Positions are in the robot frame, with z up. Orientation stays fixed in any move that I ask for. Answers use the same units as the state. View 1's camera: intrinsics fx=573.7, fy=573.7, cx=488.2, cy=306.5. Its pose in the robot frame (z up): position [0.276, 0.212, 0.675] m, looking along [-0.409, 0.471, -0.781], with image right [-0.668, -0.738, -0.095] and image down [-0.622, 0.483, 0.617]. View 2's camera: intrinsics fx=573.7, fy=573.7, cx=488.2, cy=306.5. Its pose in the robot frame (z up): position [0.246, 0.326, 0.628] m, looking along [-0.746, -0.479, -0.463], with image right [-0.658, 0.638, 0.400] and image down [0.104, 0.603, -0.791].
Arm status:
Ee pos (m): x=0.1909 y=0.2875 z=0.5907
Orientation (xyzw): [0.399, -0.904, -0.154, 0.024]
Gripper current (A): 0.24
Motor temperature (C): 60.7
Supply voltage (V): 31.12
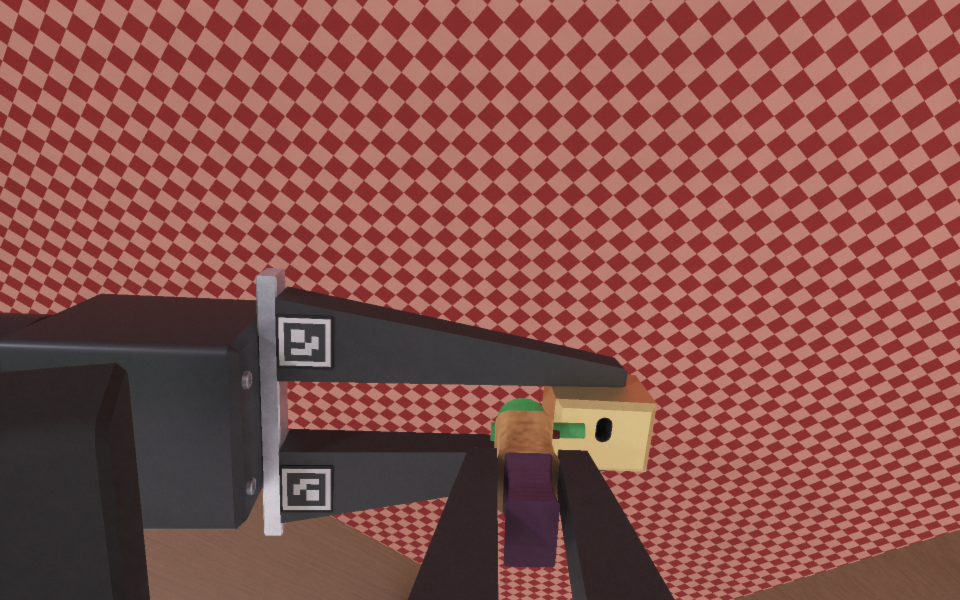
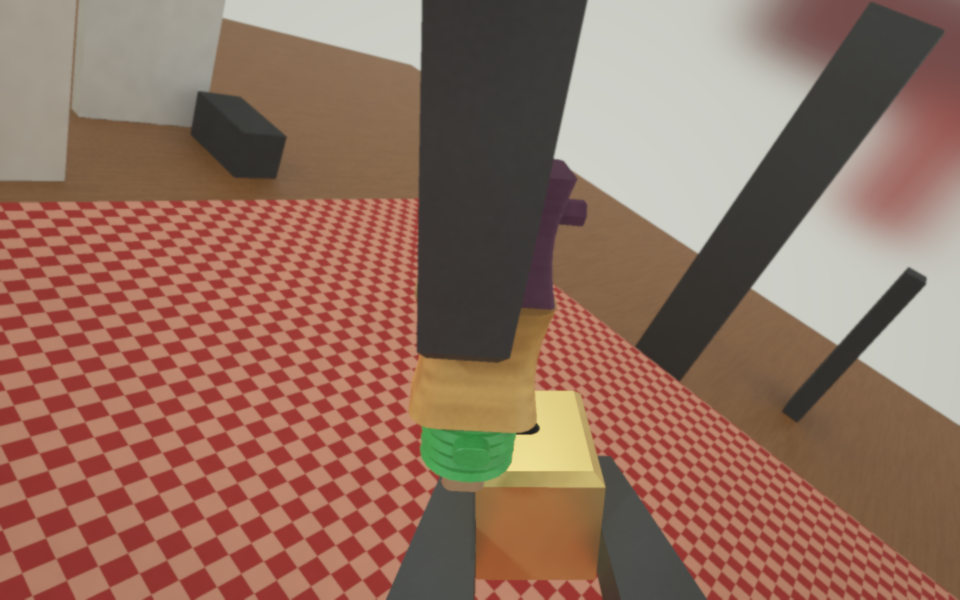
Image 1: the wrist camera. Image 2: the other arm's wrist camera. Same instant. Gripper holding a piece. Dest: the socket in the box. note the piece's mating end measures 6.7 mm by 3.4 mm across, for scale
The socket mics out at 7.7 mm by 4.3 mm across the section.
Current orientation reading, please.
[0.399, -0.904, -0.154, 0.024]
